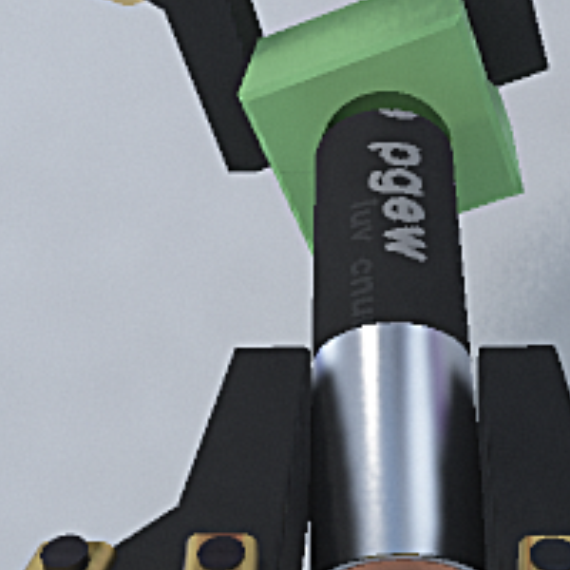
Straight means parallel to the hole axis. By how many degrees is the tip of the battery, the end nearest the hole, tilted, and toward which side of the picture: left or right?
4° to the left
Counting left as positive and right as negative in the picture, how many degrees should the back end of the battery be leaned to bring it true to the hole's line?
4°
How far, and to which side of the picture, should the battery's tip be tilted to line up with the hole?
4° to the right
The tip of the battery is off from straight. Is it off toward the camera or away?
toward
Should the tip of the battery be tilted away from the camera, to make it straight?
Yes
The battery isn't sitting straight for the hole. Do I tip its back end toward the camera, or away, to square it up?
Toward
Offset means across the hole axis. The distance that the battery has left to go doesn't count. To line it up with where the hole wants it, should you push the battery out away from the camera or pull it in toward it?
Push out
